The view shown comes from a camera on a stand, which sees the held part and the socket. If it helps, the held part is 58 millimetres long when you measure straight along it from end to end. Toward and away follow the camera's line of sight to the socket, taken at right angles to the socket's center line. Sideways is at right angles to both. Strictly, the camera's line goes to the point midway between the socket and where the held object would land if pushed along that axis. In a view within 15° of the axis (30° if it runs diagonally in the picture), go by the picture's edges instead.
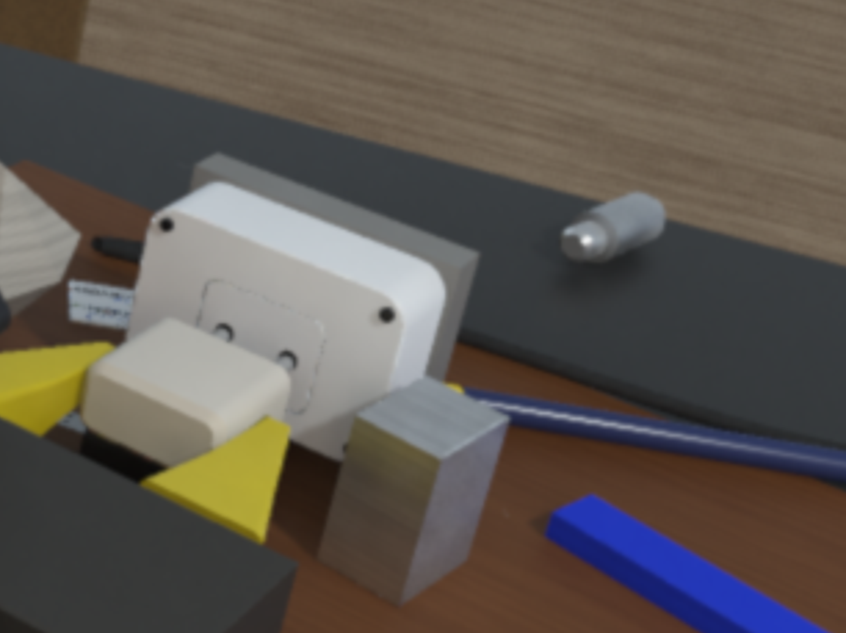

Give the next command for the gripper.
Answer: It's lined up and straight, so push it straight in.

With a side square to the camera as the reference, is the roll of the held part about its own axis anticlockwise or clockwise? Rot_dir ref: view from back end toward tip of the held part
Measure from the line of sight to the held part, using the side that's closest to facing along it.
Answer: Anticlockwise

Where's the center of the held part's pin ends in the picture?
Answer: [254, 348]

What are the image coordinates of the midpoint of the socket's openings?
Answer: [255, 346]

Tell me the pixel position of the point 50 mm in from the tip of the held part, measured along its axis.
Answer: [163, 414]

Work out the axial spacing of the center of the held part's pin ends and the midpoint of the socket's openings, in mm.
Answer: 2 mm

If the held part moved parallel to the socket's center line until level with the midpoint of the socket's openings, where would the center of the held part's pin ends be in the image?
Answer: [257, 346]
